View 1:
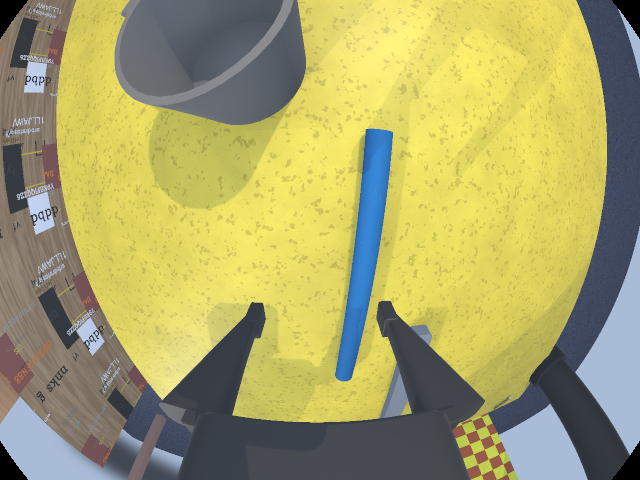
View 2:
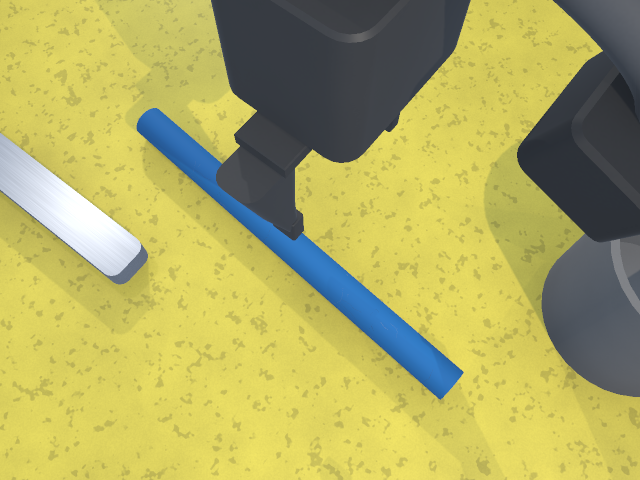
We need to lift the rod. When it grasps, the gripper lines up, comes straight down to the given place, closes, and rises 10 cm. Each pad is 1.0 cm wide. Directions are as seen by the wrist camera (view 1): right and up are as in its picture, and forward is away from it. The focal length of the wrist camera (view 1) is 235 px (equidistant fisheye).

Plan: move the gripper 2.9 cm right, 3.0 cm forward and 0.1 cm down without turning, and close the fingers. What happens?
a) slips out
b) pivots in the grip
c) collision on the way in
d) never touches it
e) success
d

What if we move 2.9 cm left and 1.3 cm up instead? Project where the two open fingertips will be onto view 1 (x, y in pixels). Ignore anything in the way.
(216, 285) and (325, 287)

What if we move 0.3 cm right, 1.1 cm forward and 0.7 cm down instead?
(274, 317) and (376, 315)

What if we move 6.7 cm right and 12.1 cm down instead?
(368, 452) and (442, 437)
